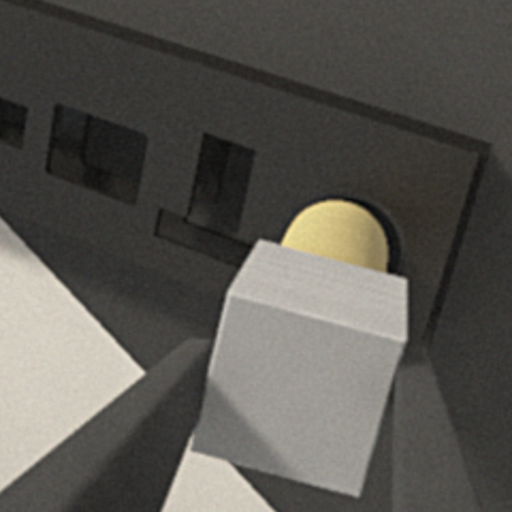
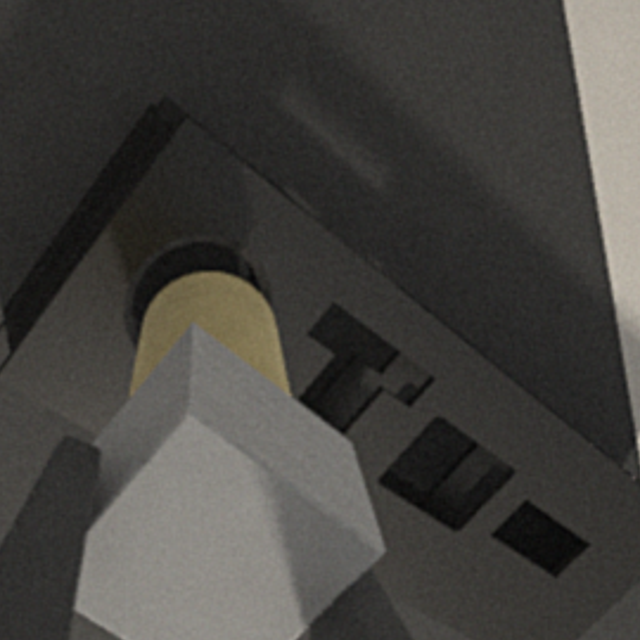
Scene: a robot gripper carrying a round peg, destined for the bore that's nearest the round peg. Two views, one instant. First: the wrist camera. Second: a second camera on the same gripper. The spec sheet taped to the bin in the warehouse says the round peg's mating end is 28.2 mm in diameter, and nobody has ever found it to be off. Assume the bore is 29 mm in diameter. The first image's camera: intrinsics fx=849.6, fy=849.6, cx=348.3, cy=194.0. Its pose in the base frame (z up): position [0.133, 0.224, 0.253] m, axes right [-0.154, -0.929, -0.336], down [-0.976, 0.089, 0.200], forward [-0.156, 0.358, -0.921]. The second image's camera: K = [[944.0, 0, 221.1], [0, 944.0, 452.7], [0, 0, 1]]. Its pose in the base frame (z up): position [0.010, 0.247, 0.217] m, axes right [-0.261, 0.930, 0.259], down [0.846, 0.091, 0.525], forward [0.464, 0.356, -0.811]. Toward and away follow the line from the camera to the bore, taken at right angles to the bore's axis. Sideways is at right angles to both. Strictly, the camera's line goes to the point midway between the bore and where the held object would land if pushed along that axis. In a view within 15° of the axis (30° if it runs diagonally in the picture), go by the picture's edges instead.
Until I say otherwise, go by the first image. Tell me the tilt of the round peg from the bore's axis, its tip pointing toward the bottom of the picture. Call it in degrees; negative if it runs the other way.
0
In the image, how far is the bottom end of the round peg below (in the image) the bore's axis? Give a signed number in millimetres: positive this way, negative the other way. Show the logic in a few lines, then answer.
Tip at (336, 249), bore at (350, 248)
Gap along the axis ≈ 9.0 mm
Pushed straight in, it lands at (347, 241)
Its miss has a component of 7.2 px toward the top of the picture
Scale that way ≈ 3.38 px/mm
Offset = 7.2 / 3.38 = 2.1 mm
Answer: -2.1
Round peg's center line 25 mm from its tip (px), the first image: (328, 277)
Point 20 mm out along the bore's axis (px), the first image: (325, 268)
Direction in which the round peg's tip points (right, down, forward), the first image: [0.06, -0.22, 0.97]
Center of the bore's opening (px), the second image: (198, 307)
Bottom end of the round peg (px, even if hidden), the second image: (209, 335)
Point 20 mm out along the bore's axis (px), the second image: (222, 347)
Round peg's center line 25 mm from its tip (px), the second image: (209, 378)
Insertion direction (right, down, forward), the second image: [-0.26, -0.53, 0.81]
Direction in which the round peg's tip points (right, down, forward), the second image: [-0.01, -0.44, 0.90]
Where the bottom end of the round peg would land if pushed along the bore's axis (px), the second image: (199, 318)
